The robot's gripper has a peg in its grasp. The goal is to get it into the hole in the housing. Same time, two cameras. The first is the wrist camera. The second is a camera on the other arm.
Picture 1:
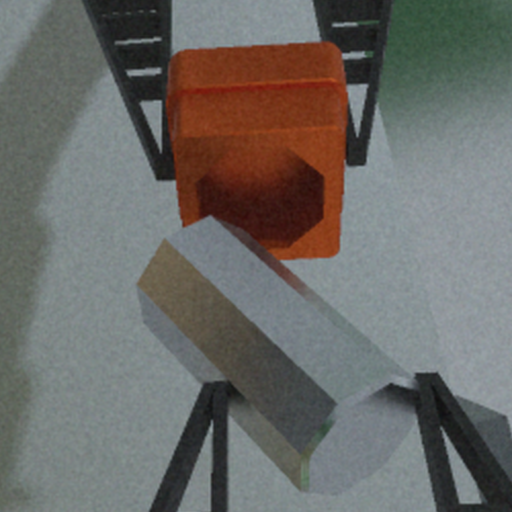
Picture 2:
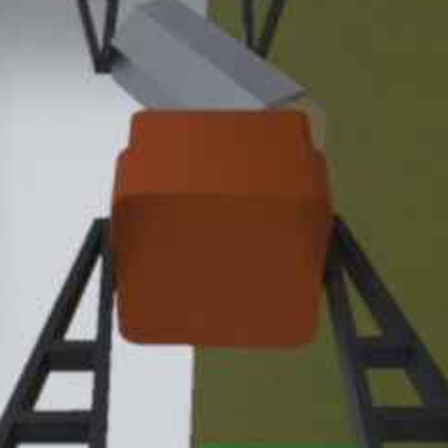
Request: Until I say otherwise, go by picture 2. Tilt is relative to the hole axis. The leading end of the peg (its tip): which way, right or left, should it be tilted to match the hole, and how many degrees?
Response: Left, 34.1°
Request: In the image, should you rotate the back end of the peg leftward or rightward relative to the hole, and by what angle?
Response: Rightward, 34.1°
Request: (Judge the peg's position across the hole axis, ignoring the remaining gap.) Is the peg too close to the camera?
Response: No.
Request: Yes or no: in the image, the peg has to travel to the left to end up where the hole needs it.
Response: Yes
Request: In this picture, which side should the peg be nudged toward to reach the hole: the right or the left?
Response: It should be nudged toward the left.
